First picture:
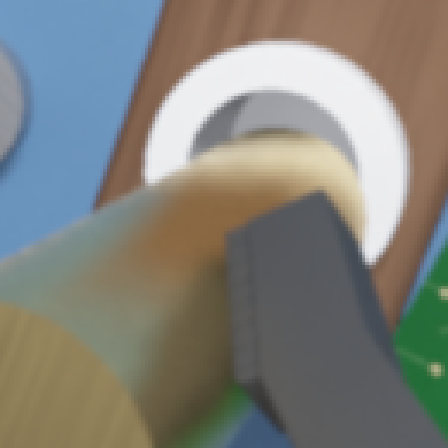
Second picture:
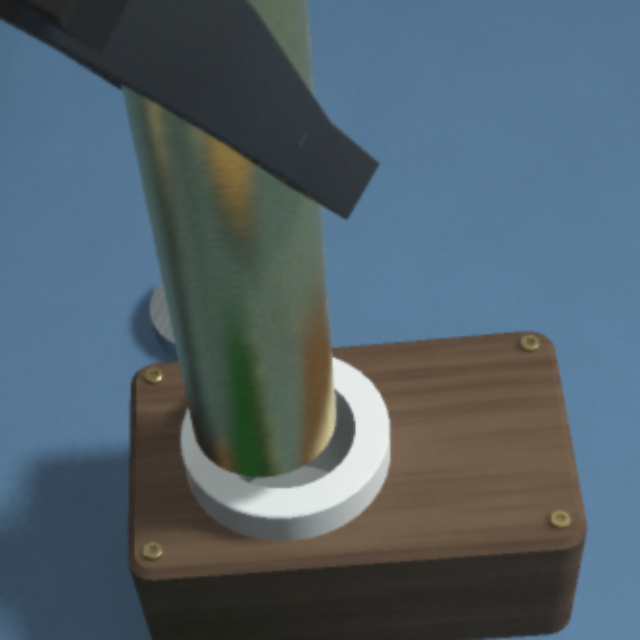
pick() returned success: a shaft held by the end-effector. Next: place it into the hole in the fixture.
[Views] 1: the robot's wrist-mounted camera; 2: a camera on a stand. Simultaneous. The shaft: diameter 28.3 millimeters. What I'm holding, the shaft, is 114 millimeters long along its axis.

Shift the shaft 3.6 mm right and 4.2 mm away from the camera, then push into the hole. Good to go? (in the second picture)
Yes. It's already straight, so go ahead.
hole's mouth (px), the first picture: [271, 177]
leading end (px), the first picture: [277, 217]
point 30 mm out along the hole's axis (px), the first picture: [228, 209]
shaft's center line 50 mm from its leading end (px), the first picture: [194, 291]
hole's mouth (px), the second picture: [283, 429]
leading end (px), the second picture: [264, 418]
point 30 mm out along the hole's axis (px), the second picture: [272, 332]
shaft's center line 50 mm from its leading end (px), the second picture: [238, 235]
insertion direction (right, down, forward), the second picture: [0.11, 0.52, 0.85]
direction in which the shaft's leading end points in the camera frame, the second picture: [0.11, 0.52, 0.85]
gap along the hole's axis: 9.9 mm
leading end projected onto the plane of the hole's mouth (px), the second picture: [268, 448]
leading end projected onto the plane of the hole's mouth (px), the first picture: [289, 206]
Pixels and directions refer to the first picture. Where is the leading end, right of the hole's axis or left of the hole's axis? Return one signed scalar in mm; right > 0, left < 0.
+3.1
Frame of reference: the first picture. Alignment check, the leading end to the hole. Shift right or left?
left
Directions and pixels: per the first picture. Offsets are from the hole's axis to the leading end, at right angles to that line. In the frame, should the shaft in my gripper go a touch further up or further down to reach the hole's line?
up
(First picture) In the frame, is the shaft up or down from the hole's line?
It's down from the line in the frame.
